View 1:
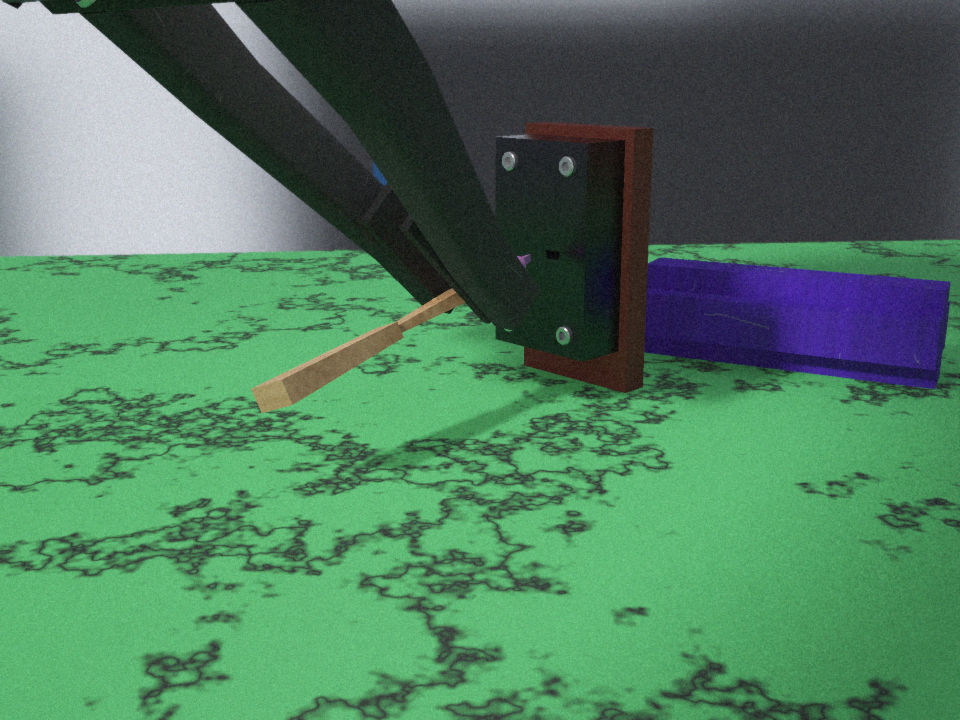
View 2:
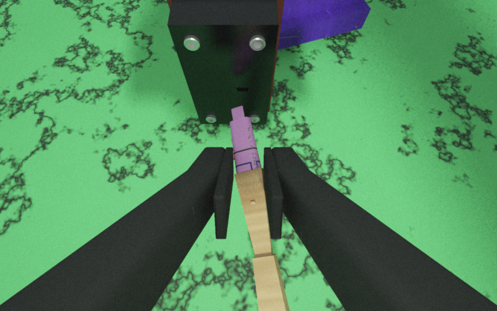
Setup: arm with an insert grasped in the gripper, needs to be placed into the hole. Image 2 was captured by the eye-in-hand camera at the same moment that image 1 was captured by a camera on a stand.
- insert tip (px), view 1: [524, 259]
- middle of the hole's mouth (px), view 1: [552, 255]
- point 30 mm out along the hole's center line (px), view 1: [460, 271]
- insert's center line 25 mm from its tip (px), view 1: [461, 293]
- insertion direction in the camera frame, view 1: [0.72, -0.19, 0.66]
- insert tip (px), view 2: [237, 108]
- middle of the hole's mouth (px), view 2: [242, 89]
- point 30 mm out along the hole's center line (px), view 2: [241, 166]
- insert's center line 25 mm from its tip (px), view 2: [250, 177]
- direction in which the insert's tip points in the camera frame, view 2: [-0.18, -0.95, 0.25]
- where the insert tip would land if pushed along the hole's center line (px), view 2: [237, 90]
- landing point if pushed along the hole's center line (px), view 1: [547, 255]
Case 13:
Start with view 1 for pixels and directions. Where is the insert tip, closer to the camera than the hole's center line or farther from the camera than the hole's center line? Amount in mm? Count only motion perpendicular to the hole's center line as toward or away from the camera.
1.7 mm farther
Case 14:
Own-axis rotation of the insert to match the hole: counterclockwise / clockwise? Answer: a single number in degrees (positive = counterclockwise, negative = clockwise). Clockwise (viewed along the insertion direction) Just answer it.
-21
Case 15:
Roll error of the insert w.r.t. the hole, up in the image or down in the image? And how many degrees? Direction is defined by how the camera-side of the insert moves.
21° up
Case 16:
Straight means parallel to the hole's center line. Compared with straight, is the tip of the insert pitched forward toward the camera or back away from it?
The tip is pitched back away from the camera.
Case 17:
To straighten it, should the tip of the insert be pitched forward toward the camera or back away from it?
The tip should be pitched forward toward the camera.
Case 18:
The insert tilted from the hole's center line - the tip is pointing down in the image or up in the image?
up
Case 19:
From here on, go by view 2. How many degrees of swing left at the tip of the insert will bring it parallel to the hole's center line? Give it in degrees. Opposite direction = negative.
-10
